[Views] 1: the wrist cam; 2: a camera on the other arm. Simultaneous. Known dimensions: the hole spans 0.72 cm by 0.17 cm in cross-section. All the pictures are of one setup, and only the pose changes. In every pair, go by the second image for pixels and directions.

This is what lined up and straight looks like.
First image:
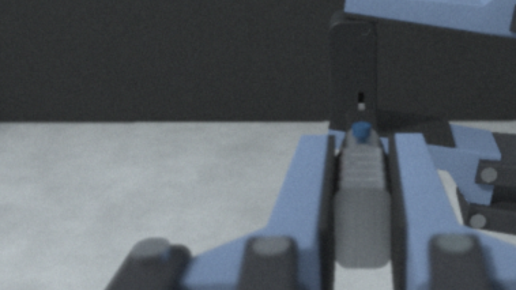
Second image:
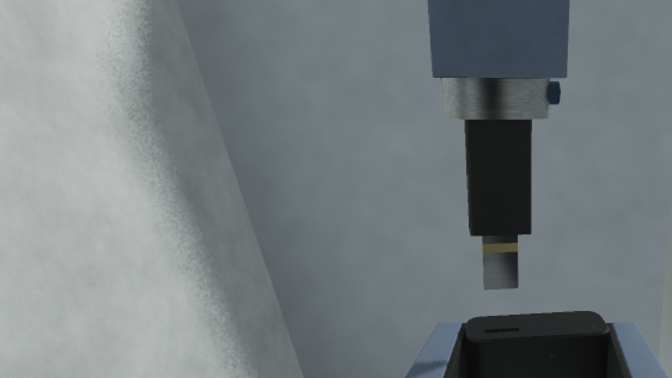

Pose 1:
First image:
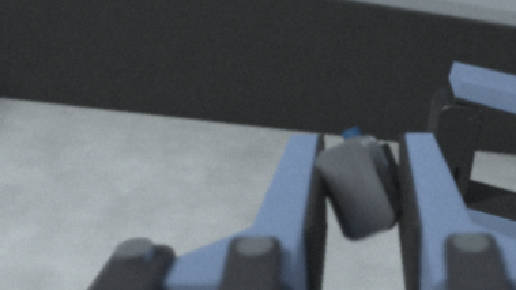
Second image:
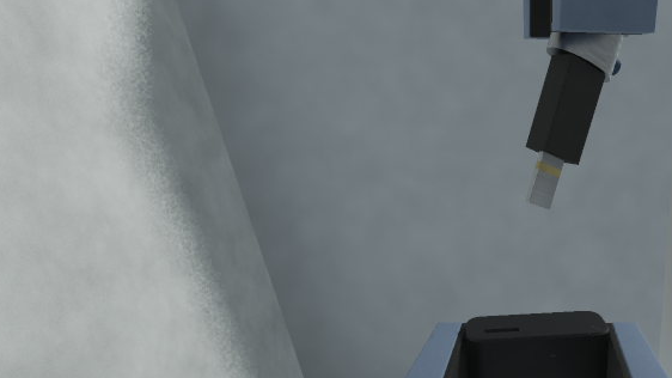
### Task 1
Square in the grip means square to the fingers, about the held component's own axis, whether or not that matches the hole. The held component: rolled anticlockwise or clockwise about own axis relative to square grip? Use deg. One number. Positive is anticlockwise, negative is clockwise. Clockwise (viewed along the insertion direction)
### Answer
22
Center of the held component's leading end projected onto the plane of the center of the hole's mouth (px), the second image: (537, 289)

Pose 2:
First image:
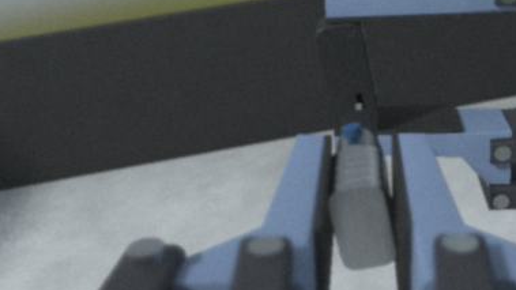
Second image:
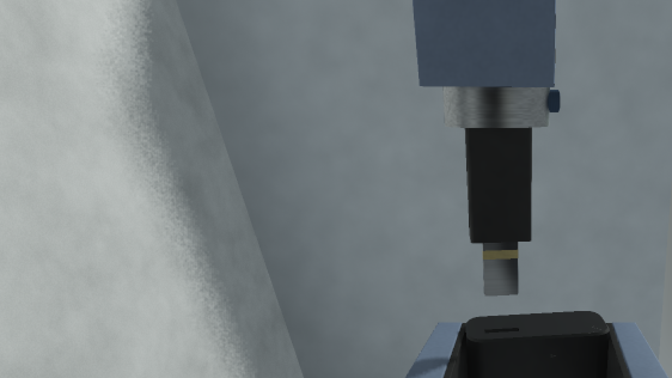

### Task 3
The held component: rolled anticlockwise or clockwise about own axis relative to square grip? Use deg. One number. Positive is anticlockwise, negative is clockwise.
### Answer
11
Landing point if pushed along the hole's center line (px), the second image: (501, 330)

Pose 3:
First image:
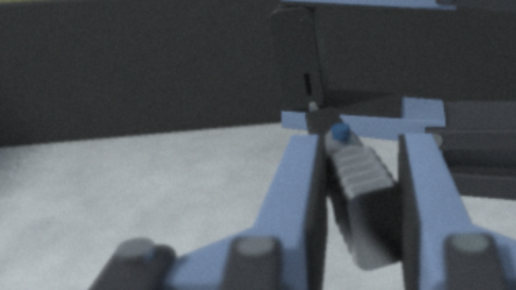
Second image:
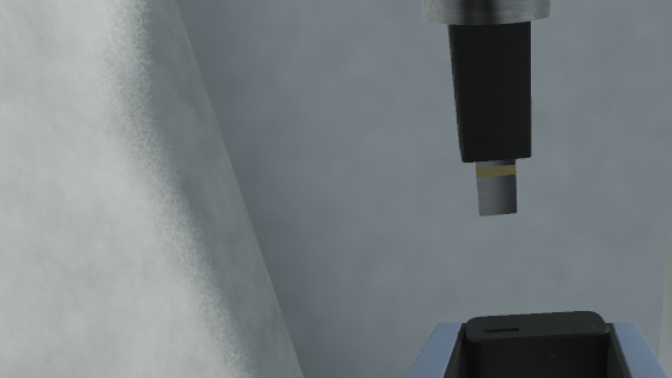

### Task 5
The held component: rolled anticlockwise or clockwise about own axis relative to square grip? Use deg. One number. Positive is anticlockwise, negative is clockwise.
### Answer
8
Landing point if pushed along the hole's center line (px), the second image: (500, 339)

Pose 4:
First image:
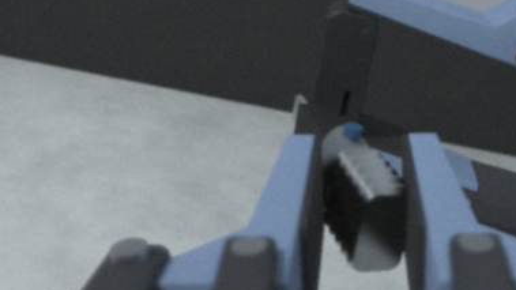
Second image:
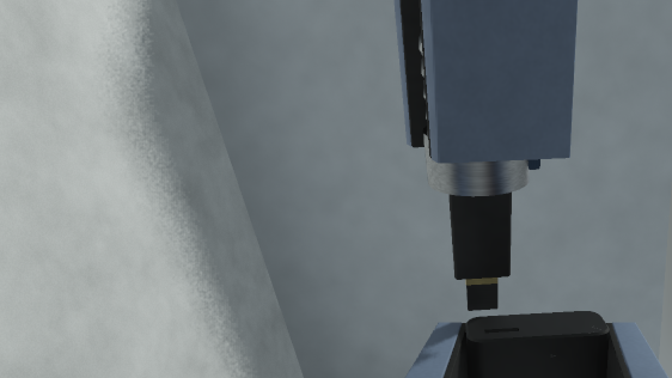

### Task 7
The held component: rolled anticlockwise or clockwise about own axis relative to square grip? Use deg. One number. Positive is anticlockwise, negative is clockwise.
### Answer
-13
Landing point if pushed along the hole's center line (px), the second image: (482, 309)
